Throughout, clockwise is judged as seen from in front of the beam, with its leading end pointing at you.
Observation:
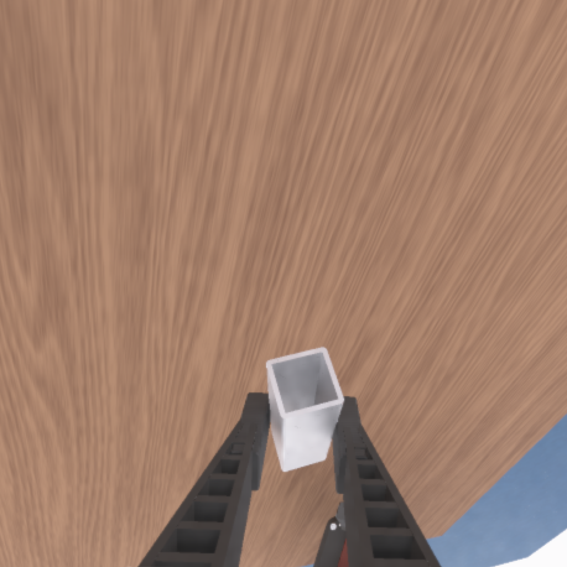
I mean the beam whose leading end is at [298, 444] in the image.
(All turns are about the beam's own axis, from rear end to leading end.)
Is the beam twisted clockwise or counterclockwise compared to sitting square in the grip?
clockwise
